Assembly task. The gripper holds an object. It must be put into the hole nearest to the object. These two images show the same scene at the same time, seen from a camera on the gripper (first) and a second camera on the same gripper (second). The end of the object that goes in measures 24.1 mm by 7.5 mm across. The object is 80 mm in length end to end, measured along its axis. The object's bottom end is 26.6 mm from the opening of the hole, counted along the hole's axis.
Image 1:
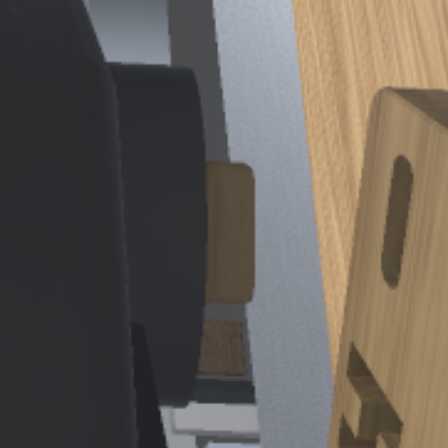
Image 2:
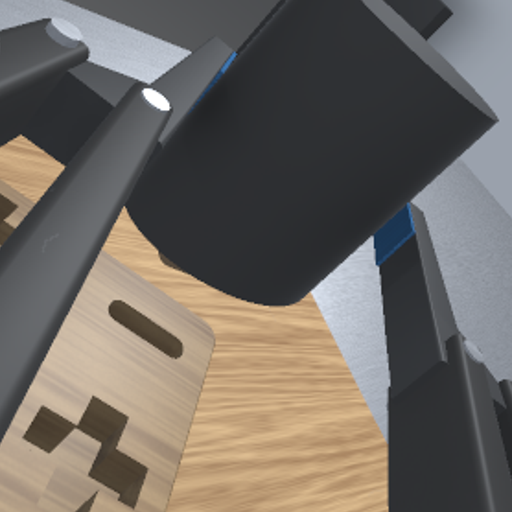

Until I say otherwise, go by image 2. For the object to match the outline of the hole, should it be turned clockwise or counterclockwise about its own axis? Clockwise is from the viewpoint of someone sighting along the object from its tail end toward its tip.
Clockwise

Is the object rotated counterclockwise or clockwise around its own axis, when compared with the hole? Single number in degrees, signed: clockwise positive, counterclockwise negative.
-21

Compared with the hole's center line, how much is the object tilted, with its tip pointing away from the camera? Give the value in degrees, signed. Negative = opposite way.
0

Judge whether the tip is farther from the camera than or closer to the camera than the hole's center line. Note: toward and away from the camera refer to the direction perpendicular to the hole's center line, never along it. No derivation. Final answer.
Closer

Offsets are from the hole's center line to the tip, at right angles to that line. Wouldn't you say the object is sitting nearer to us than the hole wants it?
Yes

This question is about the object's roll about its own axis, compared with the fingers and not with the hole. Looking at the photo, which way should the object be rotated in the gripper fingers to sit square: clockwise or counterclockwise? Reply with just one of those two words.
clockwise

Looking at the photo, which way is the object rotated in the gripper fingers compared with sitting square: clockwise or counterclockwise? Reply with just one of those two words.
counterclockwise

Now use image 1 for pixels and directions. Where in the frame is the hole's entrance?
(396, 222)

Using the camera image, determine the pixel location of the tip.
(248, 232)

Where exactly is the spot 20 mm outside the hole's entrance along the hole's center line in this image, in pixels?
(284, 216)

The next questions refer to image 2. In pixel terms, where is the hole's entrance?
(146, 329)

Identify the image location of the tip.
(196, 267)

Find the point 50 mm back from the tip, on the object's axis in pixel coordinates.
(325, 137)

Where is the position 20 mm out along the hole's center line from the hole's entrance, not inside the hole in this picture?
(190, 284)

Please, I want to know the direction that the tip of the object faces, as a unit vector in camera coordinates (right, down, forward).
[-0.68, 0.67, 0.30]

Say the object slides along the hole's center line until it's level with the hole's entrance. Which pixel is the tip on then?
(137, 328)

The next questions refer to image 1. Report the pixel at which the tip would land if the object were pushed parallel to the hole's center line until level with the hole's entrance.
(398, 239)

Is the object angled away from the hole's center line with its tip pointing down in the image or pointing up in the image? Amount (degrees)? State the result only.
0°
